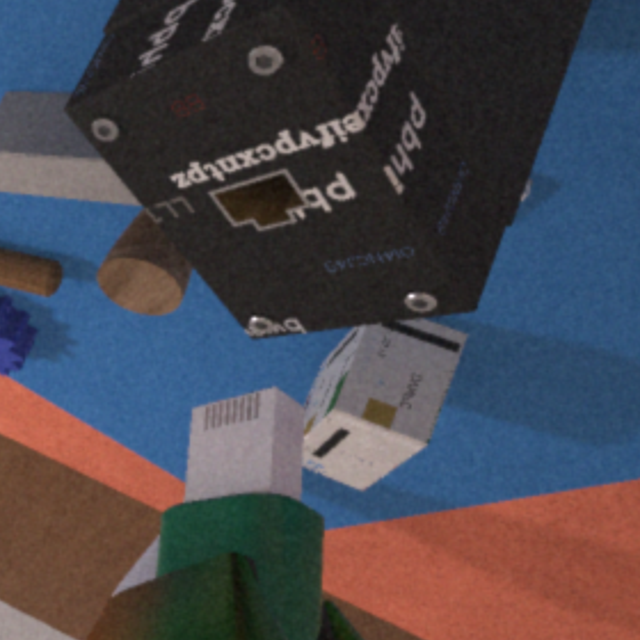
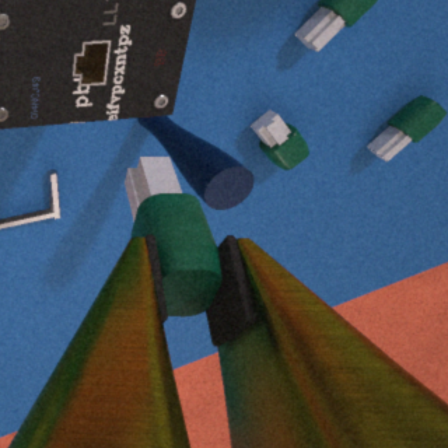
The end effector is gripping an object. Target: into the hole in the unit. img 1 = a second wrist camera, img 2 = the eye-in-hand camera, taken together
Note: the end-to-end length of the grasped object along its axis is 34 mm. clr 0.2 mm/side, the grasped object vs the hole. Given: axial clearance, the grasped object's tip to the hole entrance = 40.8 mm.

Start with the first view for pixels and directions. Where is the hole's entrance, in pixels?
[258, 199]
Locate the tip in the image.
[247, 406]
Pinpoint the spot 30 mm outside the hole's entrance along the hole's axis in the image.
[188, 353]
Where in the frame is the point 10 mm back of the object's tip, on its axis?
[242, 477]
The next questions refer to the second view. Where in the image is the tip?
[149, 174]
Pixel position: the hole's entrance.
[94, 63]
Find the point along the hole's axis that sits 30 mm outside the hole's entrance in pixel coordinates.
[137, 102]
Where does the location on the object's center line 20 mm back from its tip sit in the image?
[168, 238]
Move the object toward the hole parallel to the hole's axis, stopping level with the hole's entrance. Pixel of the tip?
[91, 108]
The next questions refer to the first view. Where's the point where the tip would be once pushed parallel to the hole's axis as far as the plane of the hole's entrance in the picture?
[348, 170]
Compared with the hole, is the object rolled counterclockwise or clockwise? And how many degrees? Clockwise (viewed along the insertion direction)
2° counterclockwise
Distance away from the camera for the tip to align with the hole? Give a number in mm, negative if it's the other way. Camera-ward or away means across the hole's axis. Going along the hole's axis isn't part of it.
+10.0
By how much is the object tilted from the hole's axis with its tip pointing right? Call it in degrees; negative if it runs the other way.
-16
